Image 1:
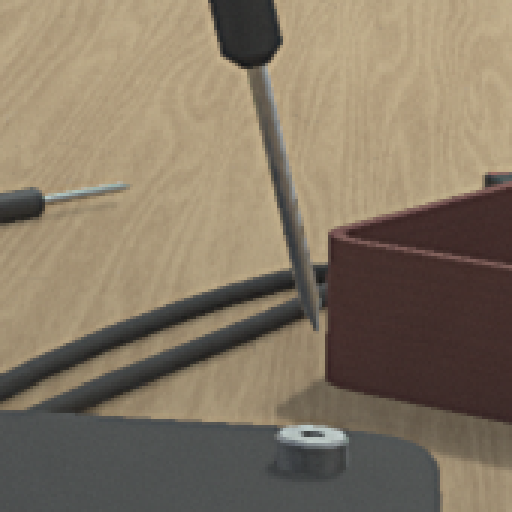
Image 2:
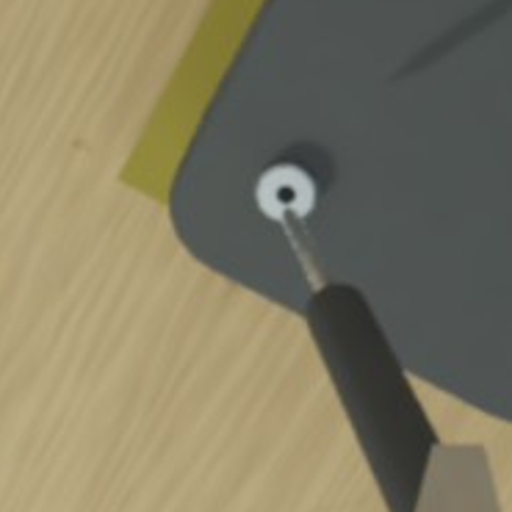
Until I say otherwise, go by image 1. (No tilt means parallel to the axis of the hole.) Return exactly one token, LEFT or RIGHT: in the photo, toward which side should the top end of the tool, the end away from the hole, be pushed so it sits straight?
RIGHT
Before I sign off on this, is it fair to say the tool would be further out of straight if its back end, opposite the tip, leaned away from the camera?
No
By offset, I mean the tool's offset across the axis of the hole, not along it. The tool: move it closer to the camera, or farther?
Farther
